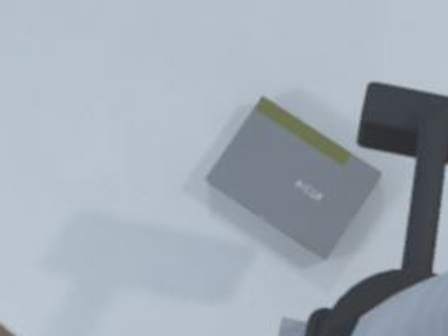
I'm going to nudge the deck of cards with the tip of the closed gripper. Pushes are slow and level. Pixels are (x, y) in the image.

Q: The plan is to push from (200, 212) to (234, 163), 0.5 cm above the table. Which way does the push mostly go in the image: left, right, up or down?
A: up

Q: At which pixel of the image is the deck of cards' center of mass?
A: (294, 177)

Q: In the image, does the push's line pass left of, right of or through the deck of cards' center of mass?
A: Left of it

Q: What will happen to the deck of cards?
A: It slides, and turns clockwise by about 25° (seen from above).
